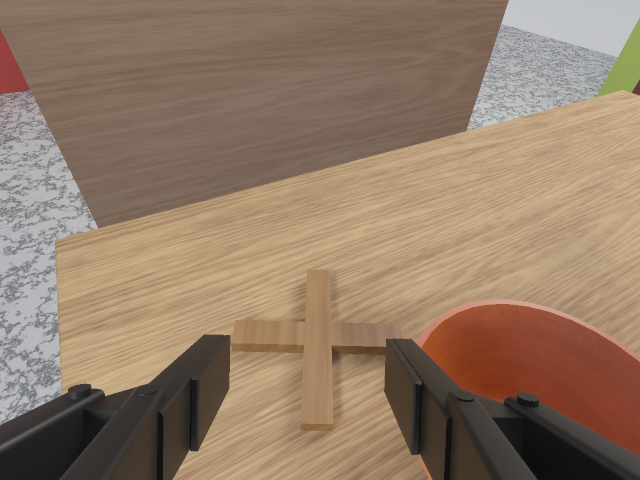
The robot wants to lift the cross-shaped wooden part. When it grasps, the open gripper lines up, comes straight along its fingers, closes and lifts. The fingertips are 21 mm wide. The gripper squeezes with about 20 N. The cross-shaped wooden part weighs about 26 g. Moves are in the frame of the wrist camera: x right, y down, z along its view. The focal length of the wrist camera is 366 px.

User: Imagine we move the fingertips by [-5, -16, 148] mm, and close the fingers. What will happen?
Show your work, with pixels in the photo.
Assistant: Open fingertips: [270, 278] and [345, 280]
Their height above the table: 15 mm
Way in: clear.
The fingers overlap it by 6 mm from their tips.
Width at the pads: 18 mm
Once gripped, the pads press on it about 5° from head-on.
Weight: about 26 g
Center of mass: [317, 337]
The pads can hold that.
Answer: It's held firmly, and lifts cleanly.

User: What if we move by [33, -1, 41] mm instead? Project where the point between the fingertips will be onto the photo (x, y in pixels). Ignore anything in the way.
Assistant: [378, 332]

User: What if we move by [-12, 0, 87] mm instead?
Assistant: [293, 315]

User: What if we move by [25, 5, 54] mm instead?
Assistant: [359, 338]

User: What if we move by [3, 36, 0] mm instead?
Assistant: [315, 460]

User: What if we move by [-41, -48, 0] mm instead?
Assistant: [197, 234]

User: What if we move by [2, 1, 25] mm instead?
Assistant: [313, 346]

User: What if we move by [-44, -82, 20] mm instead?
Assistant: [206, 156]

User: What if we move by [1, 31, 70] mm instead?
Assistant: [314, 376]
